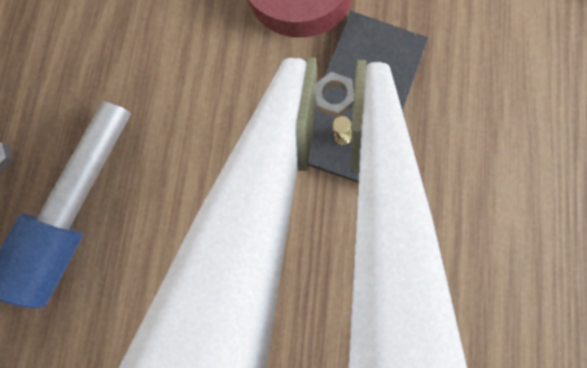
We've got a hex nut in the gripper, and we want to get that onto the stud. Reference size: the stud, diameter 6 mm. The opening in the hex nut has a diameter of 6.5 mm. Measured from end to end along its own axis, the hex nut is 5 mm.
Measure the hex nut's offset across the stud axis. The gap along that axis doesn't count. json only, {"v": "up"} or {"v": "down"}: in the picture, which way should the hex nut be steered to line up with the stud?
{"v": "up"}
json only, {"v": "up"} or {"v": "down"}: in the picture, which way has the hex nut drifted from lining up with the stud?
{"v": "down"}
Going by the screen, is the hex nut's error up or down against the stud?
The error is down on the screen.
